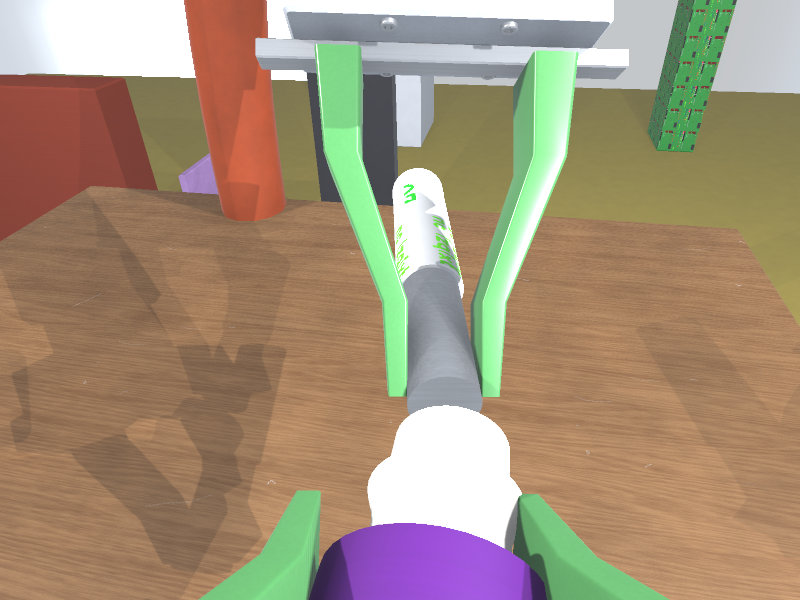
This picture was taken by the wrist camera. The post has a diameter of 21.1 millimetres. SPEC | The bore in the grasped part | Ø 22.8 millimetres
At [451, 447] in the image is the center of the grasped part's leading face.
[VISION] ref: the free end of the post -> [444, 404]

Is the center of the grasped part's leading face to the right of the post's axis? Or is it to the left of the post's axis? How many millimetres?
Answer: 0 mm

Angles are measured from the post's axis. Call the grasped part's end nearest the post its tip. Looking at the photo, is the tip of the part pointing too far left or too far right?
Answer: It's pointing too far right.

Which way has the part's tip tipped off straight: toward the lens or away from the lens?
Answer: Away from the lens, by 4°.

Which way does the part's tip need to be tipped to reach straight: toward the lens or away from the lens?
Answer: Toward the lens, by 4°.

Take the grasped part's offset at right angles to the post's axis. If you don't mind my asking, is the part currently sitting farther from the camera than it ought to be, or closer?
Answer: closer

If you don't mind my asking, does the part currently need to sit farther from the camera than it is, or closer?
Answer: farther

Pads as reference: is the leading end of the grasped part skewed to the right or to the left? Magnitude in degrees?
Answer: right, 11°
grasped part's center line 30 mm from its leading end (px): [437, 557]
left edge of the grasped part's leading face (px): [396, 445]
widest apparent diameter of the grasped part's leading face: 115 px
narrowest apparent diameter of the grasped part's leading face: 79 px
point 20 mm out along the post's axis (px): [452, 462]
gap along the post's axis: 17 mm
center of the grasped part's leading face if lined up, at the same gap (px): [451, 454]
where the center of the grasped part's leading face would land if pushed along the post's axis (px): [445, 397]
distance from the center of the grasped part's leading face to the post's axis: 3 mm
